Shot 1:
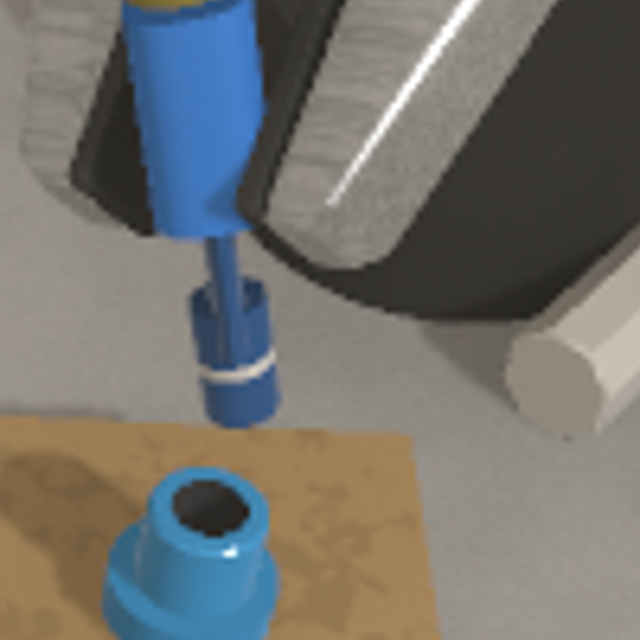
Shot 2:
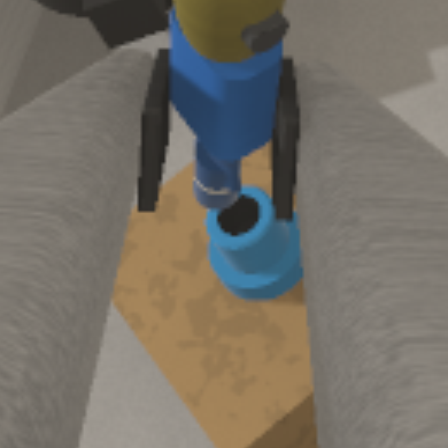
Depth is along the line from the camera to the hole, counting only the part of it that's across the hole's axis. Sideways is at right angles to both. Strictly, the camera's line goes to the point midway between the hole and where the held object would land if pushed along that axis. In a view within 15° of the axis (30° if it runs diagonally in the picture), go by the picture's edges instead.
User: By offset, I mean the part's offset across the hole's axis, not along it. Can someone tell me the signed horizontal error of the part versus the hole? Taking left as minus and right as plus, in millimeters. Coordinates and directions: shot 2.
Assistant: -1 mm

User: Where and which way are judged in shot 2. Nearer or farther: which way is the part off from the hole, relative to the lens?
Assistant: Nearer

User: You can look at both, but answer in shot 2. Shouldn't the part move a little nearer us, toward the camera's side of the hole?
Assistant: No

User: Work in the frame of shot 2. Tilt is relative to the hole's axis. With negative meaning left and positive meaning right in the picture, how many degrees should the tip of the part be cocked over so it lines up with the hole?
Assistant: 17°

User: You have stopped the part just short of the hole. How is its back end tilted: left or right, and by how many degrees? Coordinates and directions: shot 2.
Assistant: Right, 17°

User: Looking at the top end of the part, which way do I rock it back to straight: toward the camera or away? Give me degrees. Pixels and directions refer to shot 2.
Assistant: Away from the camera, 11°

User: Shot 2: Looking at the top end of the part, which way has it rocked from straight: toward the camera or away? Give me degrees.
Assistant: Toward the camera, 11°

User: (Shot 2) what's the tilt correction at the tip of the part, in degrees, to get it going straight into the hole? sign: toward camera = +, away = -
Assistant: +11°
